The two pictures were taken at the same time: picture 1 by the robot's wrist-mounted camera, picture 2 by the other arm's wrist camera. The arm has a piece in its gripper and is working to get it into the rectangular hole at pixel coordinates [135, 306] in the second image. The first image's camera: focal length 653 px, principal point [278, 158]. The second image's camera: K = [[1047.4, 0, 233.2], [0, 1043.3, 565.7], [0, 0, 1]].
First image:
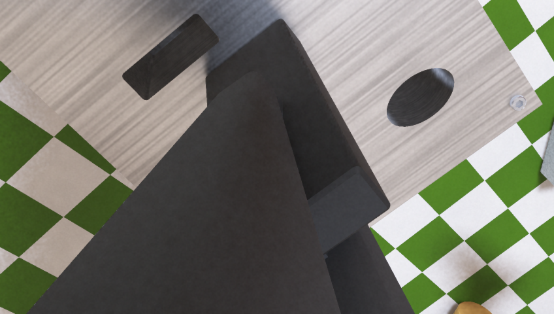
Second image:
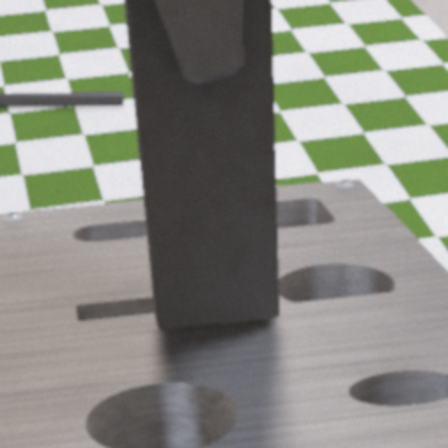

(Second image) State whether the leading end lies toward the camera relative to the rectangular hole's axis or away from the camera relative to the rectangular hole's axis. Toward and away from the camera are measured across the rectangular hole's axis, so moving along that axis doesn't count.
Toward
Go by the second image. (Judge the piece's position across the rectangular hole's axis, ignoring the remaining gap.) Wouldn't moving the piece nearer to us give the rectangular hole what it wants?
No
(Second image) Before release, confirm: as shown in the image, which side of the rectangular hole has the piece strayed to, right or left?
Right
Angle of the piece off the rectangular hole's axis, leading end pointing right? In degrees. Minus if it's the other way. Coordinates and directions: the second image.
0
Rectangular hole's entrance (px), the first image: [170, 58]
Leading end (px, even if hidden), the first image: [252, 60]
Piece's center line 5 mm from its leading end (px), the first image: [254, 66]
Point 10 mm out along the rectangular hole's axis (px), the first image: [169, 70]
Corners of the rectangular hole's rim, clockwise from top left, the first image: [120, 75], [196, 11], [220, 40], [145, 101]
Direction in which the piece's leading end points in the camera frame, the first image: [-0.12, -0.43, 0.89]
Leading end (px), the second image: [216, 317]
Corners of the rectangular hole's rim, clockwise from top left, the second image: [75, 305], [191, 292], [197, 308], [77, 321]
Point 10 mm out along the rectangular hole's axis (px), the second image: [130, 261]
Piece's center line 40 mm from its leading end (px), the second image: [204, 110]
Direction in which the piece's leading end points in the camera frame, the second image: [0.05, 0.81, 0.58]
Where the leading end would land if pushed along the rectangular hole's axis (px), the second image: [217, 323]
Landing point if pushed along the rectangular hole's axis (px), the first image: [252, 59]
